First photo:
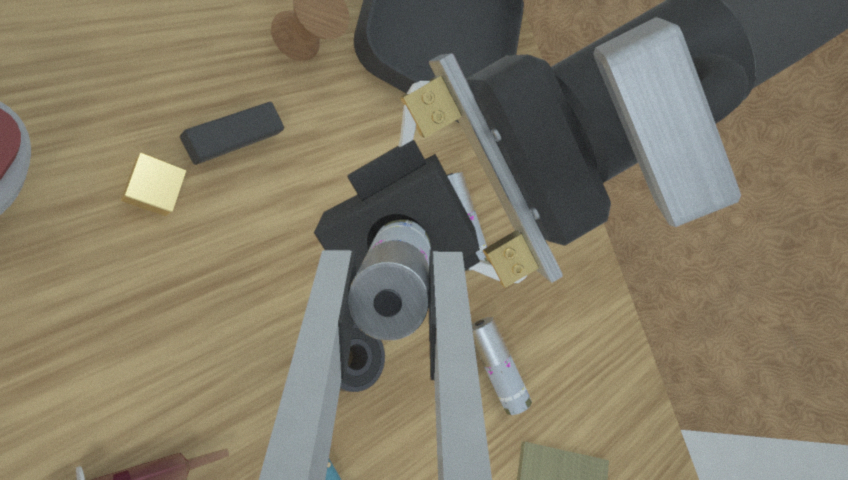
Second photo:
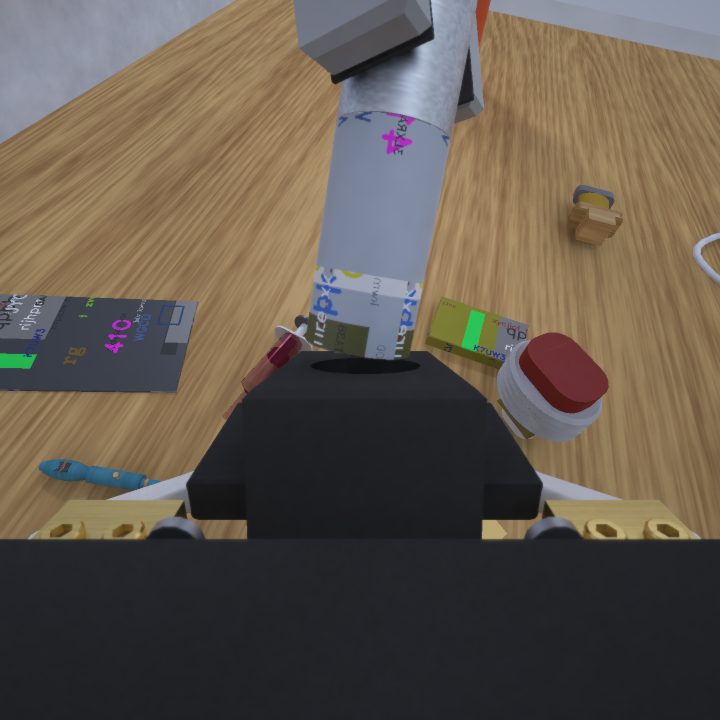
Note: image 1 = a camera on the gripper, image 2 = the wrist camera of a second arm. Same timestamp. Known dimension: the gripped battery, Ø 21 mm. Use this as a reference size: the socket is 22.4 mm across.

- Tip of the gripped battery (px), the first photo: (402, 247)
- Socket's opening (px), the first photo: (397, 242)
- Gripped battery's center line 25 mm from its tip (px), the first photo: (398, 263)
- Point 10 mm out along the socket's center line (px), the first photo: (395, 252)
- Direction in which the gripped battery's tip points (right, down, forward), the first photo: [0.02, -0.19, 0.98]
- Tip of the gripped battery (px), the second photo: (357, 347)
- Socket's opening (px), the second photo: (365, 364)
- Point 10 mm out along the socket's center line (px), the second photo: (365, 316)
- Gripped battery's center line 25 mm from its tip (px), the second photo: (378, 219)
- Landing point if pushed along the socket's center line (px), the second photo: (357, 365)
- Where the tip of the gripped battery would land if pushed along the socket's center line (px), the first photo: (402, 244)
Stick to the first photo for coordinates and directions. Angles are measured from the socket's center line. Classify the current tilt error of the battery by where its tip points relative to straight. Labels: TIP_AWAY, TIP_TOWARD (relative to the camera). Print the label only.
TIP_AWAY
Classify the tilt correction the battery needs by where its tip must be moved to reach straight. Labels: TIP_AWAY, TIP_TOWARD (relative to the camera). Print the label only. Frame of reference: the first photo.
TIP_TOWARD
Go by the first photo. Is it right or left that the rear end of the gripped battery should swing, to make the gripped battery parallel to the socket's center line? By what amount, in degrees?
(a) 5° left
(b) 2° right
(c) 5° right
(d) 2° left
b
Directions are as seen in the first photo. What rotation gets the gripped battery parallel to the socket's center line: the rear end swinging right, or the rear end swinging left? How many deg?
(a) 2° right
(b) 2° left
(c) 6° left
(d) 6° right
a
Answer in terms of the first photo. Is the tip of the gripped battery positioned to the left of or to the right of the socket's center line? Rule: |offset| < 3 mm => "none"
none
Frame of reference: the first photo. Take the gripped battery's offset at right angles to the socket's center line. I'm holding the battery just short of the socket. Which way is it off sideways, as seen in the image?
Right.
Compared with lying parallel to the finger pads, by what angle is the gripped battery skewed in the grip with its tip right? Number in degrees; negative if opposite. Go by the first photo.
2
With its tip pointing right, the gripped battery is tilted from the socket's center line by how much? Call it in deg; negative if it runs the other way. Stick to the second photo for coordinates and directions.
-9
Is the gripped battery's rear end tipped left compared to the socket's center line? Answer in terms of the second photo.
No
